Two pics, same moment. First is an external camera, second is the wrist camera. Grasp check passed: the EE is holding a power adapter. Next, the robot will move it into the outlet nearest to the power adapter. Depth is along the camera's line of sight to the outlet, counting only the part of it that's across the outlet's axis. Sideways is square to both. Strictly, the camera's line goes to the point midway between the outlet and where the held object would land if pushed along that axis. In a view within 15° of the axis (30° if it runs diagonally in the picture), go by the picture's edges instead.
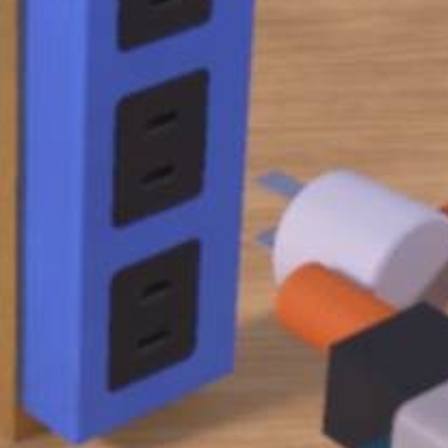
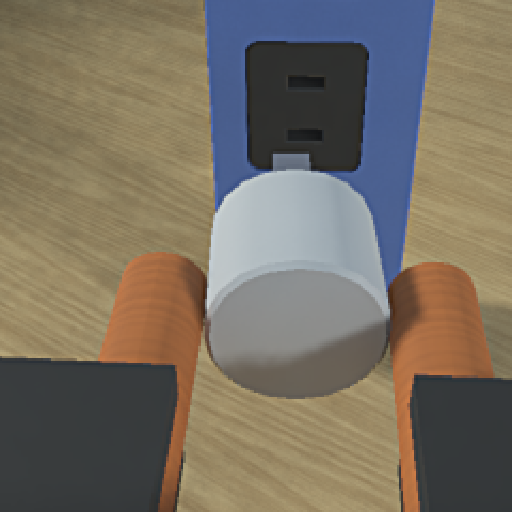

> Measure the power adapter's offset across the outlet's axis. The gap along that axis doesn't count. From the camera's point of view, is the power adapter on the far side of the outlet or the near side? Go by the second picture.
The near side
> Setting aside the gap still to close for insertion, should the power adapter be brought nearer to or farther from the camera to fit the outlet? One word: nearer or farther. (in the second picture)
farther
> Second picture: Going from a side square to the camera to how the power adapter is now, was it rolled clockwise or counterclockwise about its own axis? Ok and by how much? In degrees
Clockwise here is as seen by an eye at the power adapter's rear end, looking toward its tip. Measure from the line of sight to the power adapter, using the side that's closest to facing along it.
4 degrees clockwise
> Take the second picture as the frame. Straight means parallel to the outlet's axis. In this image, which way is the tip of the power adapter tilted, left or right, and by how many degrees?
Left, 3 degrees
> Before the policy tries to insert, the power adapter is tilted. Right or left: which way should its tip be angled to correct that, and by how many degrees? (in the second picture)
Right, 3 degrees
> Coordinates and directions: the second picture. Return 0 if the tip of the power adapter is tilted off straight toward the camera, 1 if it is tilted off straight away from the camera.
1
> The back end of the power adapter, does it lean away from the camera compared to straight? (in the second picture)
No
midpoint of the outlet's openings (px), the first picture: (160, 148)
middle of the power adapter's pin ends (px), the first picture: (262, 206)
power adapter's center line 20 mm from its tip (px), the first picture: (337, 242)
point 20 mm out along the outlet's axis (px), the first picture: (225, 188)
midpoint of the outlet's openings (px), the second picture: (305, 110)
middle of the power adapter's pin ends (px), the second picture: (290, 187)
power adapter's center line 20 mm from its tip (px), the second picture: (293, 252)
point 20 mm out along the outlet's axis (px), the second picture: (303, 161)
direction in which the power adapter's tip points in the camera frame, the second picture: [0.00, -0.60, 0.80]
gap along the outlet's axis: 33 mm
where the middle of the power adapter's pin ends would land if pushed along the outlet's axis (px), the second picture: (295, 98)
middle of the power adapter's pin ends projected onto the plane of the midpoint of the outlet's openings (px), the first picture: (152, 140)
